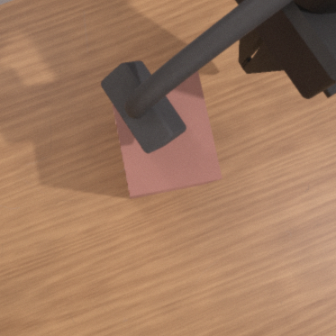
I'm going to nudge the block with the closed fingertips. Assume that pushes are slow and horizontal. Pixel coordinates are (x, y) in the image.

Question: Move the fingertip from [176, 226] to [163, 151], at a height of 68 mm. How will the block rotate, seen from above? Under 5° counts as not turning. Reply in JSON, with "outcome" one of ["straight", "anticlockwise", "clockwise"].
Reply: {"outcome": "straight"}
